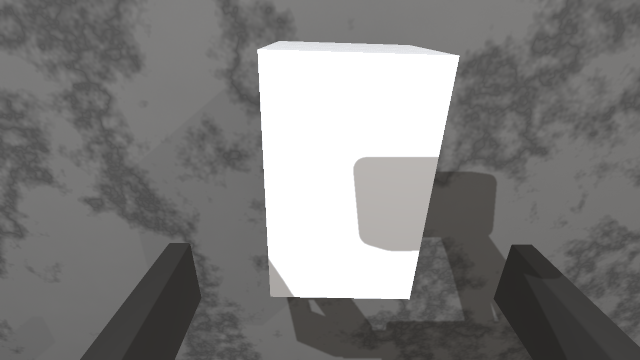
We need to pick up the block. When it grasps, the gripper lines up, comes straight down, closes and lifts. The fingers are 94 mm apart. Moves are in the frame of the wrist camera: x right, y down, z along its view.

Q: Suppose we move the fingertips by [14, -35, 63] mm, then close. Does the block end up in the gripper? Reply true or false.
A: true

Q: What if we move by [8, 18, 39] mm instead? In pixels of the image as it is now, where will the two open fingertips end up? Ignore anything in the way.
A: [249, 287] and [468, 287]

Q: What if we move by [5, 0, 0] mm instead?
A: [213, 272] and [520, 273]
